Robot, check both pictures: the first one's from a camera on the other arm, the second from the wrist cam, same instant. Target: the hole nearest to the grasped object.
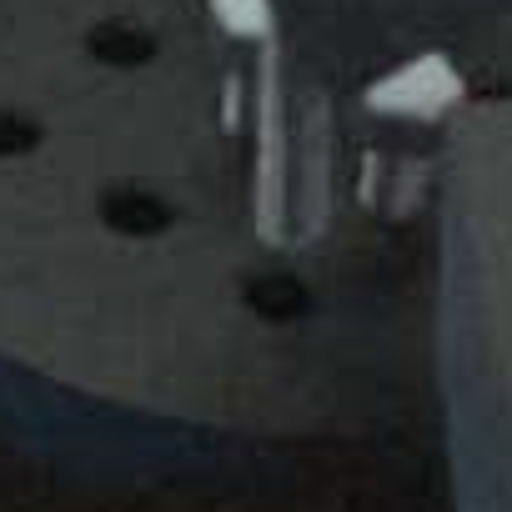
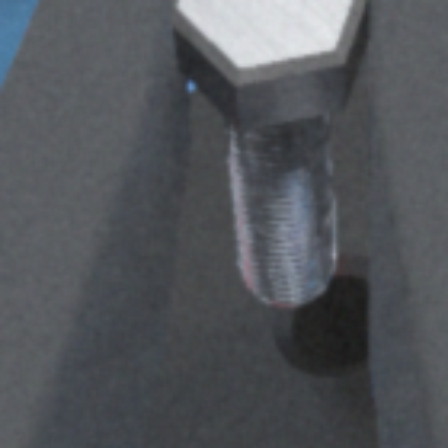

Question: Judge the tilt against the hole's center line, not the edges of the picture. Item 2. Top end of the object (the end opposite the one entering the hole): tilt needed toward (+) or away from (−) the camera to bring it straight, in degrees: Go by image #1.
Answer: 14°
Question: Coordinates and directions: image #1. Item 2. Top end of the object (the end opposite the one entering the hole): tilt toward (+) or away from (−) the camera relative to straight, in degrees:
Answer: -14°
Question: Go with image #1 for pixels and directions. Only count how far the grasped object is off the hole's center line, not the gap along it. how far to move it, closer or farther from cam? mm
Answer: farther, 1 mm
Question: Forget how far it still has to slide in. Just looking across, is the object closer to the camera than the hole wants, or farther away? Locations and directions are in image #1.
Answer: closer
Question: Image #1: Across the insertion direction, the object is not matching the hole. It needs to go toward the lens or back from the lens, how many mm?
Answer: Back from the lens, 1 mm.
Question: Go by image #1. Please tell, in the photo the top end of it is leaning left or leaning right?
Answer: left
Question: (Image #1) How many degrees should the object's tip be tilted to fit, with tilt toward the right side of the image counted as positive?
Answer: -4°
